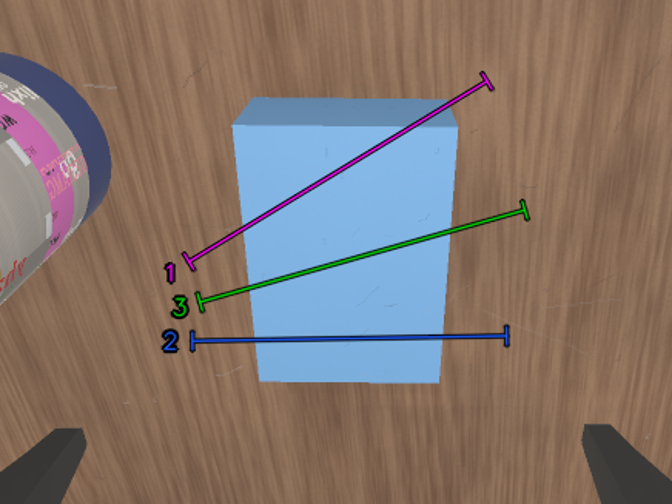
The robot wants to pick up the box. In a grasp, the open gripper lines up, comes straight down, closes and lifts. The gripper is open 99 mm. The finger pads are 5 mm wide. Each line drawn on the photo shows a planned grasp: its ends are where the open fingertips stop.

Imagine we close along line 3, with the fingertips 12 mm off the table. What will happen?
It's held firmly, and lifts cleanly.
